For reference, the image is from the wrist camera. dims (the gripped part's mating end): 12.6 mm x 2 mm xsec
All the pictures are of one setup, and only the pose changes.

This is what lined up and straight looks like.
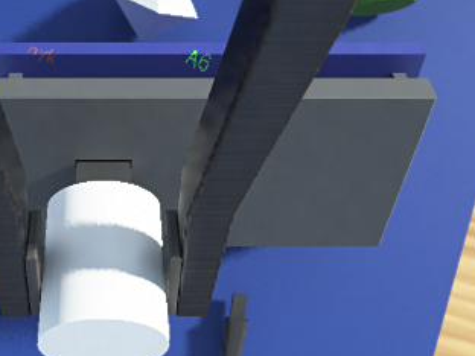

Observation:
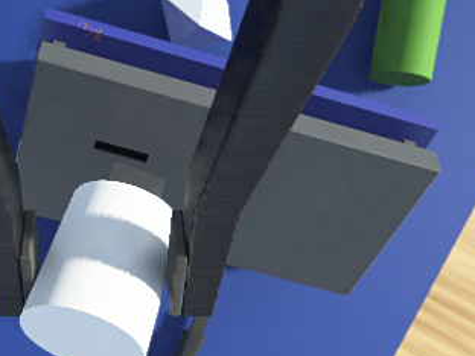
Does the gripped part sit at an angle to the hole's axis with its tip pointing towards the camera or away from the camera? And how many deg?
away, 1°
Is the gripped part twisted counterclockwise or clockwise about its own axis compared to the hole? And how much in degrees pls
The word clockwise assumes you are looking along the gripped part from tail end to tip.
0°
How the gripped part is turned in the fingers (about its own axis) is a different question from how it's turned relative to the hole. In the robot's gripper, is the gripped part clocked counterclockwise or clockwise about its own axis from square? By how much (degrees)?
clockwise, 14°
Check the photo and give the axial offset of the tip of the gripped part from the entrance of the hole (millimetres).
6 mm

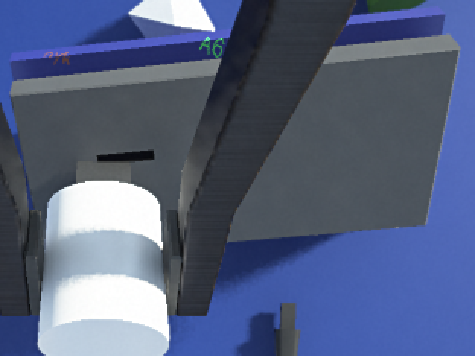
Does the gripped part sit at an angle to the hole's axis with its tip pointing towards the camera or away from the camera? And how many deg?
towards, 8°
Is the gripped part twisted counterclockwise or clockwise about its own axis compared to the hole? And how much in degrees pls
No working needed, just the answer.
clockwise, 8°
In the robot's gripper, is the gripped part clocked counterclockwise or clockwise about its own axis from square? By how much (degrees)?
clockwise, 1°
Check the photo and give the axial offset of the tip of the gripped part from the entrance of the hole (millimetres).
0 mm

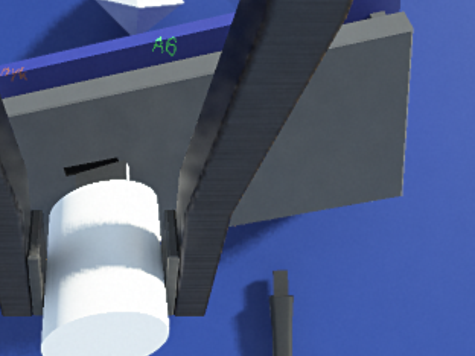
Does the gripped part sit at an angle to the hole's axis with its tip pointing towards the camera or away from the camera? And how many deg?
away, 2°
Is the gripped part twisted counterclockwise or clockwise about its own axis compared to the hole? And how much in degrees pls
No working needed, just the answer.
counterclockwise, 5°
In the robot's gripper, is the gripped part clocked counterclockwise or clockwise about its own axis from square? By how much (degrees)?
counterclockwise, 19°
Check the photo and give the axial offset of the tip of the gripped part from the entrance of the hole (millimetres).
1 mm

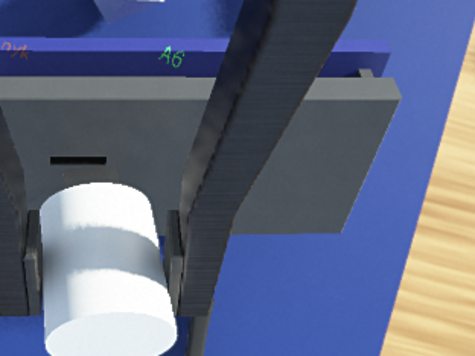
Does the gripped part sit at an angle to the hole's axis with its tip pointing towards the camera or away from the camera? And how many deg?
away, 7°
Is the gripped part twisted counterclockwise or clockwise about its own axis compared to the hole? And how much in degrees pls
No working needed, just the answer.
counterclockwise, 2°
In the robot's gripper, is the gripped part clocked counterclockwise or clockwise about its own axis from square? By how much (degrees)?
0°
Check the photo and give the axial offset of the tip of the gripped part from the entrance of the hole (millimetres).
2 mm

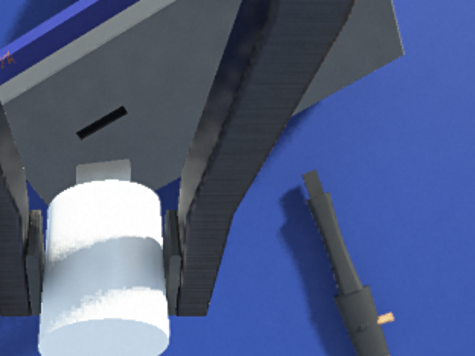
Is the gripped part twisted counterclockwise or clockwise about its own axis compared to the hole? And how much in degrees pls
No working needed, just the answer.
clockwise, 19°
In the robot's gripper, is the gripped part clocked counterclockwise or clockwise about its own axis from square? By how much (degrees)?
counterclockwise, 8°
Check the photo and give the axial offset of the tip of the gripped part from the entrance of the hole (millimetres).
12 mm
